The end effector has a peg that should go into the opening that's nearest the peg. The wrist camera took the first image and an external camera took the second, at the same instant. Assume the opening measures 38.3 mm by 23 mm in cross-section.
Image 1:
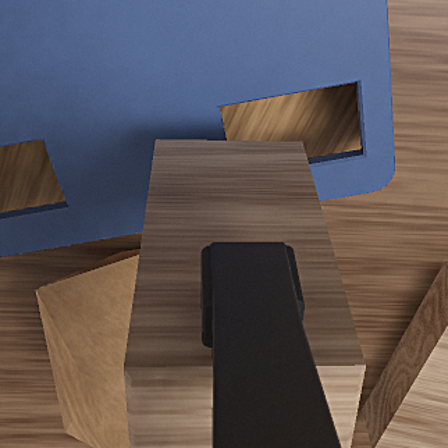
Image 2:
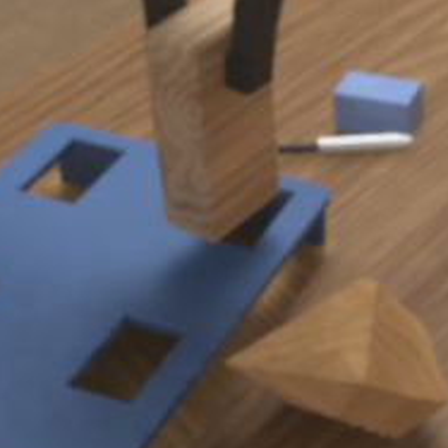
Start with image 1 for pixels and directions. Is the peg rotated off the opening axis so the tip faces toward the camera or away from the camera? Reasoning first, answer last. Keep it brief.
If it were straight, the peg would be seen about 31° from end-on
It's seen about 29° from end-on
Its rear end leans 31 - 29 = 2° toward the camera, so its tip points away from the camera
=> Away
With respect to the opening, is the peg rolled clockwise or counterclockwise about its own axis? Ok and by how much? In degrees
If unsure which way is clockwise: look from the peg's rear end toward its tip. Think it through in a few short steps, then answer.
Across its tip, its midline runs from (161, 175) to (293, 177)
Matched to the opening, that would run from (163, 187) to (293, 164)
So it's rolled about 12° clockwise
=> Clockwise, 12°
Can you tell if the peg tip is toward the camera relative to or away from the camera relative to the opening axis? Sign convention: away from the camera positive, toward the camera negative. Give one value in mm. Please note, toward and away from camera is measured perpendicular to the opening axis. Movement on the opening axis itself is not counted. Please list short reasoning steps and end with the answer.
Image 1: tip at (228, 176), opening at (293, 132)
Image 2: tip at (223, 210), opening at (246, 212)
Let g be the gap along the axis, d the offset away from image 1's camera, and s the offset to the right in image 1
s ≈ -19.6 mm
In image 1 it looks 6.6 mm out along the axis: 0.47 g + 0.88 d + 0.1 s = 6.6
In image 2 it looks 1.2 mm out along the axis: 0.8 g - 0.28 d + 0.53 s = 1.2
Solving: g = 15.1 mm, d = 1.7 mm
=> 1.7
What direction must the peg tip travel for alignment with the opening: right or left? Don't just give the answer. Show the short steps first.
Tip at (228, 176), opening at (293, 132)
Gap along the axis ≈ 15.1 mm
Pushed straight in, it lands at (226, 149)
Its miss has a component of 69.3 px left
Scale that way ≈ 3.53 px/mm
Offset = 69.3 / 3.53 = 19.6 mm
=> Right
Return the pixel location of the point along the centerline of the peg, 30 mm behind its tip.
(232, 239)
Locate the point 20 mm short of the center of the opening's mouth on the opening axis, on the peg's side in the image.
(303, 168)
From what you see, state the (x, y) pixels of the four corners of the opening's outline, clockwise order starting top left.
(219, 108), (358, 83), (363, 156), (234, 179)
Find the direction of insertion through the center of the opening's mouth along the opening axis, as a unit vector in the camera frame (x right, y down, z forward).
[-0.06, -0.56, 0.82]
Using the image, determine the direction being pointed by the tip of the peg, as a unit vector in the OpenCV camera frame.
[-0.05, -0.53, 0.84]
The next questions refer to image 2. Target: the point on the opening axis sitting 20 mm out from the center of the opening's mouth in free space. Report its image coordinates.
(244, 170)
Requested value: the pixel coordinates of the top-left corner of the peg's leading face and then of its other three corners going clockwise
(170, 225), (232, 179), (275, 195), (214, 243)
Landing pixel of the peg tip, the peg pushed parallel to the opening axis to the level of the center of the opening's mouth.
(225, 242)
